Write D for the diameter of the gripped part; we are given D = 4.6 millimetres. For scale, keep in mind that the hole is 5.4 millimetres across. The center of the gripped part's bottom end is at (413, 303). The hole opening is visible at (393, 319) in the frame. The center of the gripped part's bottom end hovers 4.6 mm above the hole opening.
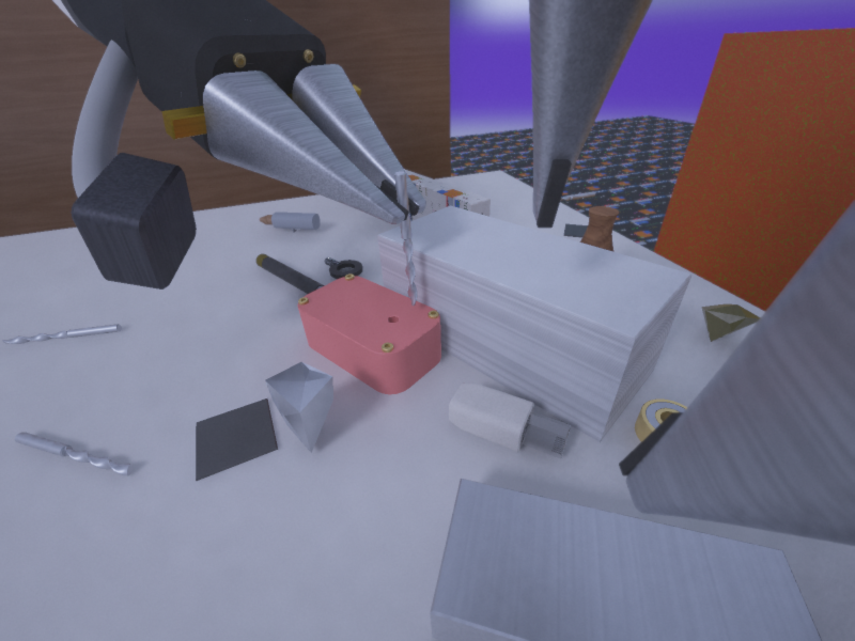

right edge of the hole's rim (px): (399, 318)
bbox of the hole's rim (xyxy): [387, 315, 399, 322]
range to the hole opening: 18.6 cm
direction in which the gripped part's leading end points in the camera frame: [0.07, 0.82, 0.57]
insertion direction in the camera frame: [0.04, 0.81, 0.58]
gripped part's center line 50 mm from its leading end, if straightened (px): (405, 201)
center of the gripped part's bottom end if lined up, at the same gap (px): (392, 311)
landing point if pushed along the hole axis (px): (414, 311)
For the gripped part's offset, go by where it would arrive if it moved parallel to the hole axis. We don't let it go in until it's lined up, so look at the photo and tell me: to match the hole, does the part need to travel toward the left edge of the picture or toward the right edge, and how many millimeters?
Toward the left edge, 10.3 mm
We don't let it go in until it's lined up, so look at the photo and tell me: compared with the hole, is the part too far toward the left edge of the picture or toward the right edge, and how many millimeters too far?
Toward the right edge, 10.3 mm
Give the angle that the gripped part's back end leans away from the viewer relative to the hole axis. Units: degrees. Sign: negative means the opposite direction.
+1
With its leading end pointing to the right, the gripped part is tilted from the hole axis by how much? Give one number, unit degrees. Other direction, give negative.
+1
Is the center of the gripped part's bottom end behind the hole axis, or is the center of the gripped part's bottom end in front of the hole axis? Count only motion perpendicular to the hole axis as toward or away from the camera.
behind
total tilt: 2°
